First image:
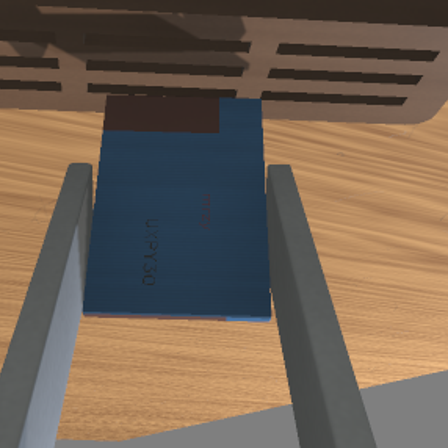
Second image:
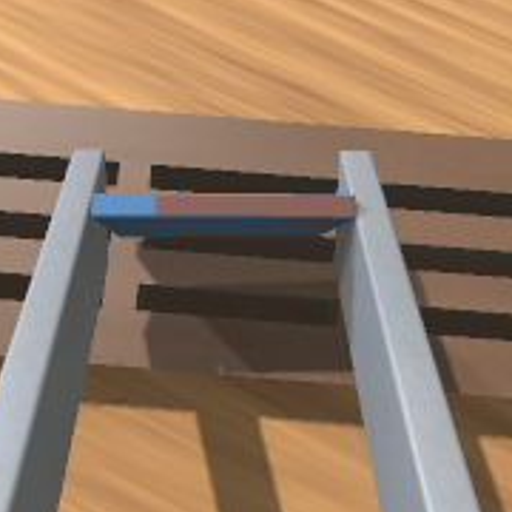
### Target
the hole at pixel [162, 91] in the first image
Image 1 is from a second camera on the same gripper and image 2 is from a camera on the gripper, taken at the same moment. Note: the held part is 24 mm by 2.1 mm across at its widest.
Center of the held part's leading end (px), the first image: (184, 99)
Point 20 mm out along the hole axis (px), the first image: (159, 208)
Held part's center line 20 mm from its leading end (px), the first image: (179, 225)
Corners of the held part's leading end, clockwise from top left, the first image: (106, 93), (261, 97), (260, 104), (107, 100)
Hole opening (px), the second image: (245, 184)
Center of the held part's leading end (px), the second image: (217, 228)
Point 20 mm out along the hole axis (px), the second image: (250, 158)
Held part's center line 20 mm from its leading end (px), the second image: (221, 215)
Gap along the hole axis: 4.8 mm
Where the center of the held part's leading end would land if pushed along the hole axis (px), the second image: (217, 232)
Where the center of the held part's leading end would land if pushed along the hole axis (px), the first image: (184, 73)
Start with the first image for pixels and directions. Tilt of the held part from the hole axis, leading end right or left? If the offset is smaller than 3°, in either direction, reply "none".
none
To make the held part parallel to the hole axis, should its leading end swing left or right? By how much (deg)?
Left, 1°
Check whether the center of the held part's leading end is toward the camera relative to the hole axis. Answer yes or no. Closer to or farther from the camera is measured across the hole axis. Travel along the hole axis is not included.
Yes
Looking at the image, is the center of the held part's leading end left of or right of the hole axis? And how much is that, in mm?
Right, 3.5 mm
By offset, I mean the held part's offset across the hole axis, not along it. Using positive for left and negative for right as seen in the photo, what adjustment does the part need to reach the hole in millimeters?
+3.5 mm
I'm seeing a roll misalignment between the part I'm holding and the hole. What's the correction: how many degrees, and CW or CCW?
4° CW
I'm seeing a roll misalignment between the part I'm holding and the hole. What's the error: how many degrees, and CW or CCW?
4° CCW
